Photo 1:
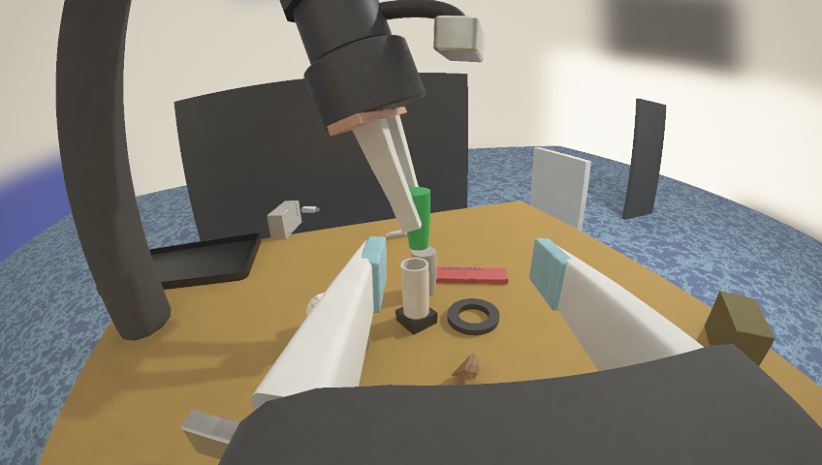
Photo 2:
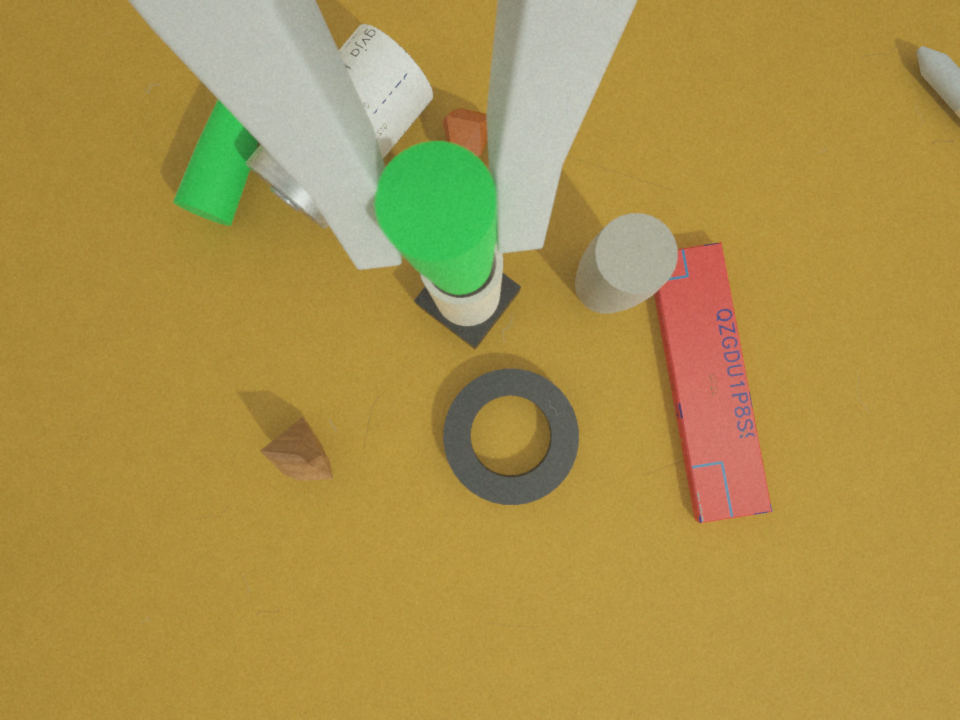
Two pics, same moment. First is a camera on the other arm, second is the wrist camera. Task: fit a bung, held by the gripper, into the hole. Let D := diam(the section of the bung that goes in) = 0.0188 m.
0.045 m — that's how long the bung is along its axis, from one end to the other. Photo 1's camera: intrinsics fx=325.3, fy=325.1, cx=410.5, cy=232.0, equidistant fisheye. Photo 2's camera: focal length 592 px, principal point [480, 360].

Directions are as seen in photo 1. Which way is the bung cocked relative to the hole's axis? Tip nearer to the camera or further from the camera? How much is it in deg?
2 degrees further
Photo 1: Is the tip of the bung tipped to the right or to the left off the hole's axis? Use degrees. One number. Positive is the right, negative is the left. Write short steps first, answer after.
Tip at [418, 245]
30 mm back along its center line: [417, 210]
If it were straight, that would be at [417, 210]
The difference has a component of 0.1 px to the left
At about 1.32 px/mm, that's 0.1 / 1.32 = 0.1 mm
Its rear end leans asin(0.1 / 30) = 0° that way
Final answer: 0
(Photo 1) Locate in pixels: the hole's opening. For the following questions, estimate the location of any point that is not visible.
[414, 264]
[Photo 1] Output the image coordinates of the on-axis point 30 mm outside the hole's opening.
[413, 230]
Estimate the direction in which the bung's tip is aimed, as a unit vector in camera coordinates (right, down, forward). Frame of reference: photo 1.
[0.04, 0.90, 0.43]
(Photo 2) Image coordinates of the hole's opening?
[460, 262]
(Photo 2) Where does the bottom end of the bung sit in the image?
[459, 262]
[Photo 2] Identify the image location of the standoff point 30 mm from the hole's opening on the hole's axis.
[454, 231]
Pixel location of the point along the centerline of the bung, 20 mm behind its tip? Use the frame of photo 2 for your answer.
[450, 240]
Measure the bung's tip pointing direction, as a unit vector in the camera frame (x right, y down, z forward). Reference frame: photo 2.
[0.05, 0.05, 1.00]
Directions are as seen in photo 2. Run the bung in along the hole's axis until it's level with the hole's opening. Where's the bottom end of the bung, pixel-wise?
[462, 276]
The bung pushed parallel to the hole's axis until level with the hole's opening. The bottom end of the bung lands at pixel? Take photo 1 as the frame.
[419, 264]
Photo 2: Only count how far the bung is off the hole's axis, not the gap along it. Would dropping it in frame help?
No
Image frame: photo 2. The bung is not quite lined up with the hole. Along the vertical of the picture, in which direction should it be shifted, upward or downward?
Upward
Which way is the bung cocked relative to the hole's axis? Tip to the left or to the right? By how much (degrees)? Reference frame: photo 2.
2 degrees right
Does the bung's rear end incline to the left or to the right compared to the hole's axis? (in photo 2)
Left
